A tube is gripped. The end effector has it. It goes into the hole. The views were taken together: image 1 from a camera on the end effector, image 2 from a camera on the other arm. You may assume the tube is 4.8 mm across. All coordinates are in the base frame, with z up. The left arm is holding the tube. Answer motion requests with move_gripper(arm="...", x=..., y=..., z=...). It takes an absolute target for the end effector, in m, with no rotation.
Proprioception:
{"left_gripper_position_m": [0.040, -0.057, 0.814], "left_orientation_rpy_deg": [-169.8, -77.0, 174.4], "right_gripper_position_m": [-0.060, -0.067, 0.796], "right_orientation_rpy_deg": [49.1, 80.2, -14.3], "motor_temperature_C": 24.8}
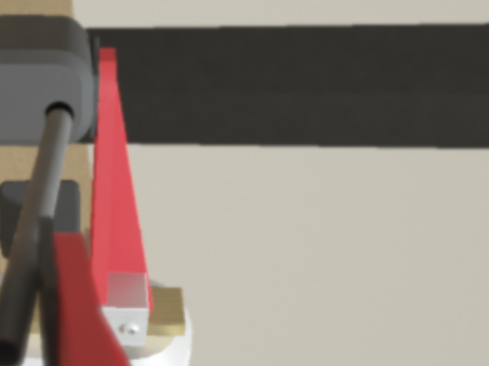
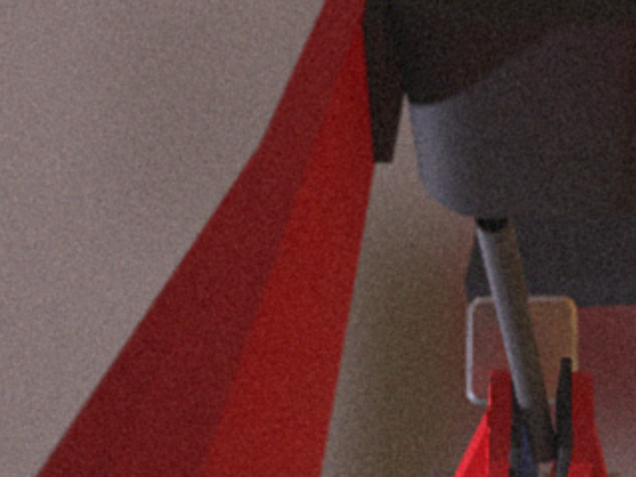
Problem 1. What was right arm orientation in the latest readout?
[49.1, 80.2, -14.3]

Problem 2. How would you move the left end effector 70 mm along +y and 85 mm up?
move_gripper(arm="left", x=0.040, y=0.013, z=0.899)
